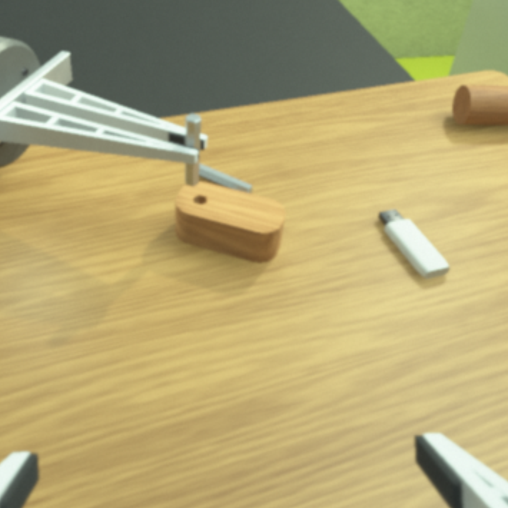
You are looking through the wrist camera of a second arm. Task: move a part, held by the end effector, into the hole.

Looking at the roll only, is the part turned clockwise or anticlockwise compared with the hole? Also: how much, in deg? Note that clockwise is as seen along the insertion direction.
Hard to tell from this view: somewhere between 11 deg clockwise and 25 deg anticlockwise. A closer look or another angle would help.

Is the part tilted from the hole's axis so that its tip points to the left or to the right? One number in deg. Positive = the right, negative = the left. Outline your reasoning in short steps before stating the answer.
Tip at (191, 182)
30 mm back along its center line: (192, 139)
If it were straight, that would be at (193, 139)
The difference has a component of 0.2 px to the left
At about 1.84 px/mm, that's 0.2 / 1.84 = 0.1 mm
Its top leans asin(0.1 / 30) = 0° that way
Final answer: 0

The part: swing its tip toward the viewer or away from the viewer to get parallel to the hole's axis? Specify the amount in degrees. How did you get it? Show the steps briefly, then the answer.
If it were straight, the part would be seen about 52° from end-on
It's seen about 52° from end-on
Its top leans 52 - 52 = 0°
Final answer: 0 deg

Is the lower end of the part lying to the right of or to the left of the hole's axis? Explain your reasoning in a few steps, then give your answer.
Tip at (191, 182), hole at (200, 199)
Gap along the axis ≈ 11.4 mm
Pushed straight in, it lands at (191, 198)
Its miss has a component of 9.2 px to the left
Scale that way ≈ 1.71 px/mm
Offset = 9.2 / 1.71 = 5.4 mm
Final answer: Left
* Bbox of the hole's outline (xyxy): [192, 195, 207, 204]
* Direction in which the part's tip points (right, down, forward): [-0.03, 0.78, 0.63]
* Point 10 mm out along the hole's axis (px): (200, 186)
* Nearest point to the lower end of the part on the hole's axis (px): (200, 184)
